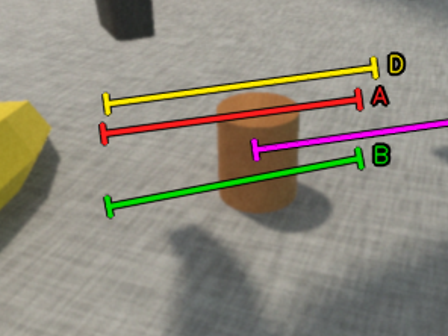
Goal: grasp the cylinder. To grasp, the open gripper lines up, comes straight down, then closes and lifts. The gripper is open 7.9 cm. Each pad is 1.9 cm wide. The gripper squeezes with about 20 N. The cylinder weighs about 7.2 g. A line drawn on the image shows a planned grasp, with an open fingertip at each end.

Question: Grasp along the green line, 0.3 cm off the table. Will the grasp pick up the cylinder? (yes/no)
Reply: yes
